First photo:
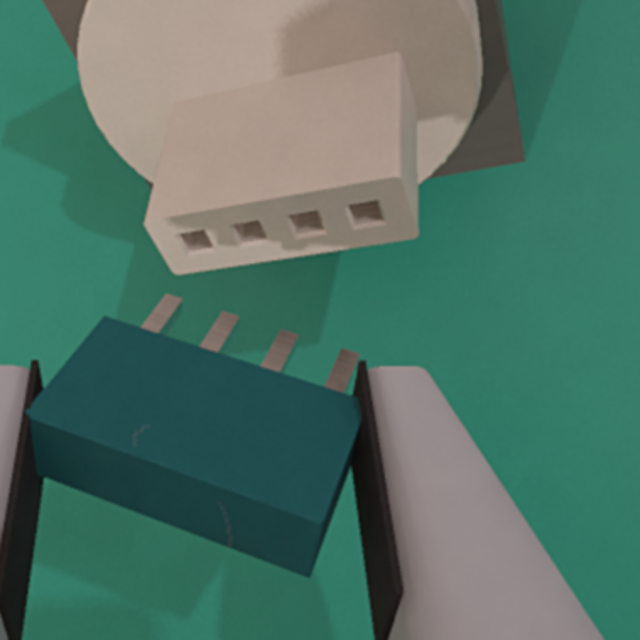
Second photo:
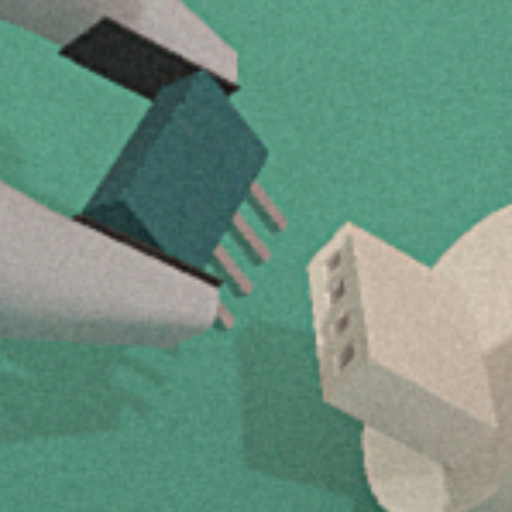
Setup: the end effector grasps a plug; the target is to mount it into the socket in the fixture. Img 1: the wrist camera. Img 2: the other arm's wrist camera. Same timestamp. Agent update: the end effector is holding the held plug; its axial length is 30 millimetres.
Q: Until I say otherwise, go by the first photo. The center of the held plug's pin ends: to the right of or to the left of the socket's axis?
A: left
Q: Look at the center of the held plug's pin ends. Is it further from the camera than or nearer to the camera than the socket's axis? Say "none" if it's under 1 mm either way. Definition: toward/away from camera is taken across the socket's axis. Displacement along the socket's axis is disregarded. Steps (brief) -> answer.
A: The first photo: leading end at (259, 329), socket at (278, 229)
The second photo: leading end at (253, 275), socket at (337, 308)
Let g be the gap along the axis, d the offset away from the first photo's camera, and s the offset to the right in the first photo
s ≈ -0.9 mm
In the first photo it looks 13.1 mm out along the axis: 0.73 g + 0.68 d = 13.1
In the second photo it looks 2.0 mm across the axis (down is positive): 0.59 d + 0.8 s = 2.0
Solving: g = 13.7 mm, d = 4.6 mm
Answer: further
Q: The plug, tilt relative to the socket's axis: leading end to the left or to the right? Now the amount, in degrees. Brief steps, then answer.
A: Leading end at (259, 329)
30 mm back along its center line: (165, 492)
If it were straight, that would be at (231, 550)
The difference has a component of 70.9 px to the left
At about 9.41 px/mm, that's 70.9 / 9.41 = 7.5 mm
Its back end leans asin(7.5 / 30) = 14° that way, so its leading end points to the right
Answer: right, 14°
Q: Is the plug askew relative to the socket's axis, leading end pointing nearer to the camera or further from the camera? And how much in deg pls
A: further, 15°
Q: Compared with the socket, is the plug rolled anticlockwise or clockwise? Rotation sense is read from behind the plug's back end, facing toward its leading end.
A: clockwise
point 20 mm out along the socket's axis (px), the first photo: (263, 349)
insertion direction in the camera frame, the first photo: [0.14, -0.75, 0.64]
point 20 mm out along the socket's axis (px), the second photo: (237, 252)
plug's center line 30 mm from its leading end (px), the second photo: (145, 139)
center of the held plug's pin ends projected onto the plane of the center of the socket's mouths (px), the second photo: (321, 313)
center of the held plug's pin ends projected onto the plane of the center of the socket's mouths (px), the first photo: (268, 251)
